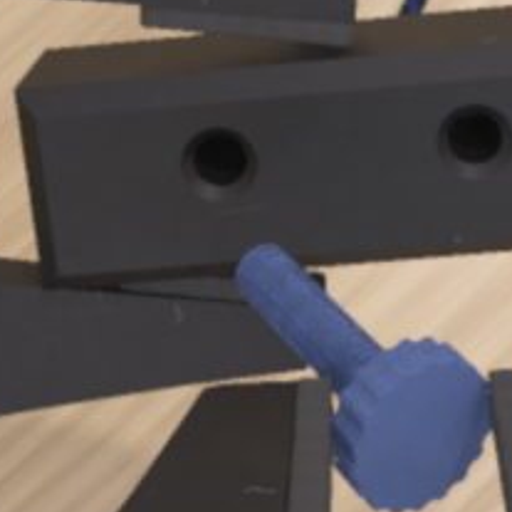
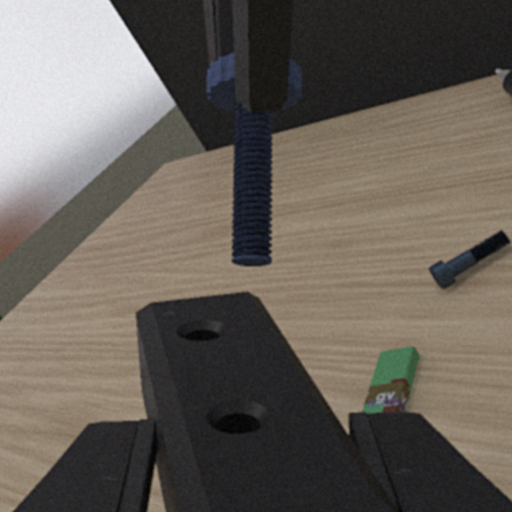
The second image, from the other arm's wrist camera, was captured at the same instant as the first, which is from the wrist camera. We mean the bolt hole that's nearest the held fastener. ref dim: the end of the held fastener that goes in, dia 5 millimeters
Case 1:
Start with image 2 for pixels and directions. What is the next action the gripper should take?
Tilt the held fastener's tail end 3.5° left and 32.3° closer to the camera, pivoting on its tip. Move the held fastener 2.5 mm left and 5.4 mm closer to the camera. Then push it straight in.
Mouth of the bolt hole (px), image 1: (219, 164)
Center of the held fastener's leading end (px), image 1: (260, 269)
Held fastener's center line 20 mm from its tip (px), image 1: (387, 400)
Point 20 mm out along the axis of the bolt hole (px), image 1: (195, 250)
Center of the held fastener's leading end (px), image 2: (251, 262)
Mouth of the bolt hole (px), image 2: (237, 416)
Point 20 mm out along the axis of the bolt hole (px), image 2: (229, 253)
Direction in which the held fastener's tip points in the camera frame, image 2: [-0.04, 0.95, -0.32]
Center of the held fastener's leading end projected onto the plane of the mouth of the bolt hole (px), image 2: (257, 392)
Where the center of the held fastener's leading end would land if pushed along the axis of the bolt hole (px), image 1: (272, 195)
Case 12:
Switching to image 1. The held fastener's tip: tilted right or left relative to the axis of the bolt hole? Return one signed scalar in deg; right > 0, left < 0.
-32.4
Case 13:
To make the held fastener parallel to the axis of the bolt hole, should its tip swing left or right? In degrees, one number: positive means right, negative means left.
+32.4
